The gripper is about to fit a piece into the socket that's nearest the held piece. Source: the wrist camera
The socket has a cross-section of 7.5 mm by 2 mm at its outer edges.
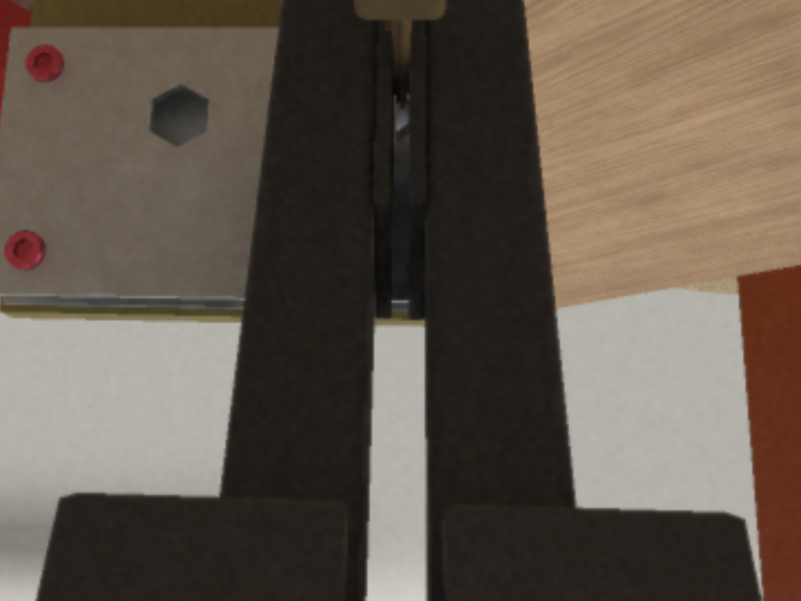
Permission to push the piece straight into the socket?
Yes. It's lined up and straight, so slide it straight in.
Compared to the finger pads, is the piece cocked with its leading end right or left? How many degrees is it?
0°
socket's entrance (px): (404, 116)
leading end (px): (402, 109)
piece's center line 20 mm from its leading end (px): (401, 57)
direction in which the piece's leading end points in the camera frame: [0.07, 0.31, 0.95]
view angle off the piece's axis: 17°
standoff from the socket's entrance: 4.0 mm
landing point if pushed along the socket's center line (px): (402, 118)
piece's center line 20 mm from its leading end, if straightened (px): (401, 57)
